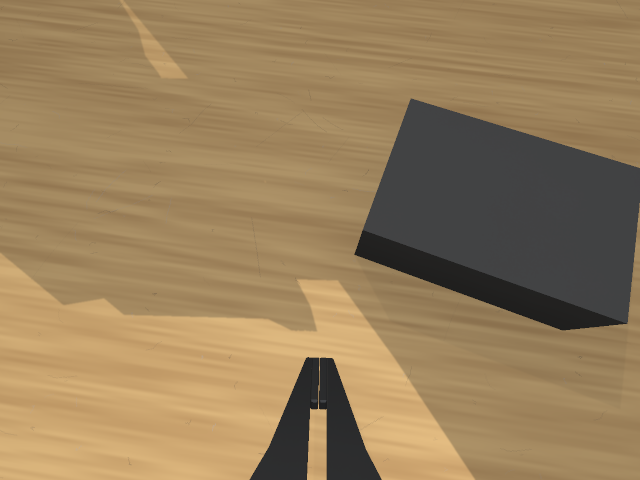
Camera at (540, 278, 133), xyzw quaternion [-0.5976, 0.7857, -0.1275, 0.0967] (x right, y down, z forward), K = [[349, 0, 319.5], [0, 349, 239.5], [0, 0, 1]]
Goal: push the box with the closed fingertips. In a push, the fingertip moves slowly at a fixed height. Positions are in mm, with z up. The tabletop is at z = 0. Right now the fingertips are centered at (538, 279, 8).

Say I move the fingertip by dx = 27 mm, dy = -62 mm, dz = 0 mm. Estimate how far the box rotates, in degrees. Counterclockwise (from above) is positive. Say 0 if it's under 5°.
0
